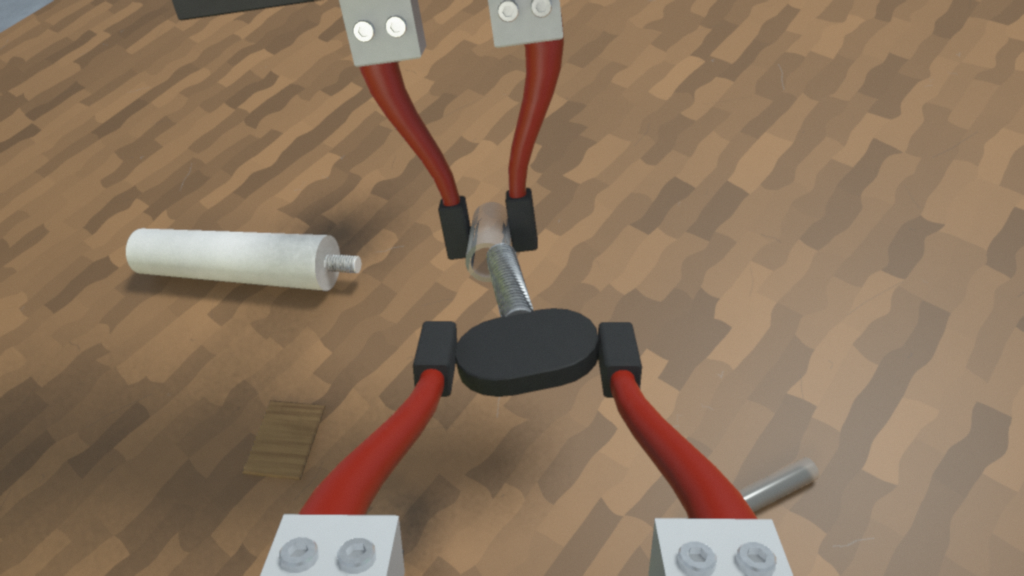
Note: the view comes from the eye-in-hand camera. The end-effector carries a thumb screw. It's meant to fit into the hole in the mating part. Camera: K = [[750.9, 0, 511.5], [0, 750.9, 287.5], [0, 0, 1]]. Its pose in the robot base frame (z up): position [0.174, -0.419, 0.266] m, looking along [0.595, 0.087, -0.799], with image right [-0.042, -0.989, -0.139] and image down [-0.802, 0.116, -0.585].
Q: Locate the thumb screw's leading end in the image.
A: (500, 255)
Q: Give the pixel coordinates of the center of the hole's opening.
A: (487, 262)
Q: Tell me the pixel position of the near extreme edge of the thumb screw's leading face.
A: (502, 242)
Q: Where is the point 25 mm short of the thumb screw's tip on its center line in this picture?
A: (515, 309)
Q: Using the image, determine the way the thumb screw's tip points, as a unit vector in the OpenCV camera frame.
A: [-0.15, -0.53, 0.83]
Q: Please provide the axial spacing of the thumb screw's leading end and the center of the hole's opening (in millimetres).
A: 3.6
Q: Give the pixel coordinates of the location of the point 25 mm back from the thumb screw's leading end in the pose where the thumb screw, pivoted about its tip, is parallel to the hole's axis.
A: (497, 303)
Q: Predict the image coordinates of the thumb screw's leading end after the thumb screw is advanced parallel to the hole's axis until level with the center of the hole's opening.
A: (501, 249)
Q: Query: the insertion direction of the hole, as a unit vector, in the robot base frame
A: [0.91, 0.00, -0.42]
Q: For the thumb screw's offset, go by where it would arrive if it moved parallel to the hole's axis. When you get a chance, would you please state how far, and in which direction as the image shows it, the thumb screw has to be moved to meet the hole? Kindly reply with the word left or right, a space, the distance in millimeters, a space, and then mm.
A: left 3.4 mm
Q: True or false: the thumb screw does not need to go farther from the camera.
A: False
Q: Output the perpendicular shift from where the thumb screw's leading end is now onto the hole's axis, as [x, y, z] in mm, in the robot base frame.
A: [-1.4, 4.3, -3.0]
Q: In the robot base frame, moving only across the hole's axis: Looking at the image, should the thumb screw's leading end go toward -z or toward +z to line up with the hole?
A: -z
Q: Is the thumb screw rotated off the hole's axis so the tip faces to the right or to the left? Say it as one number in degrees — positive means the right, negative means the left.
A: -10
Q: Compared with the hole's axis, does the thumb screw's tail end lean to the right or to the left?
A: right
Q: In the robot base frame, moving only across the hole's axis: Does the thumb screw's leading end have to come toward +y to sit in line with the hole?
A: yes
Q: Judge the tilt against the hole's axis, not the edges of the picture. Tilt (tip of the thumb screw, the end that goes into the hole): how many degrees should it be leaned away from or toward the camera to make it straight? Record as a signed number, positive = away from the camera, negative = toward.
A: 3°
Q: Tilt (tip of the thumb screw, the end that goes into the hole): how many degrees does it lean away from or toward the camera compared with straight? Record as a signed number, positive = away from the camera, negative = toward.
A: -3°
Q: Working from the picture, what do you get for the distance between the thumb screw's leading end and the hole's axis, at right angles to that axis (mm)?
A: 5.4
